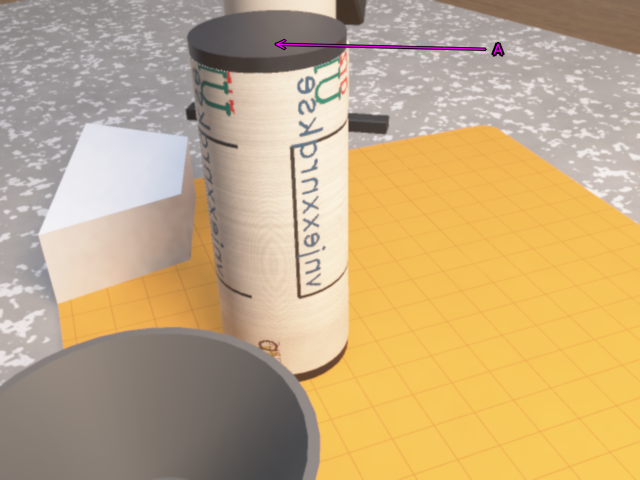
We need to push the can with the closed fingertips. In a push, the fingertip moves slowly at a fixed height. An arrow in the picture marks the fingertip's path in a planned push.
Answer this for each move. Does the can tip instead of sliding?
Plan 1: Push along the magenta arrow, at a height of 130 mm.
Yes
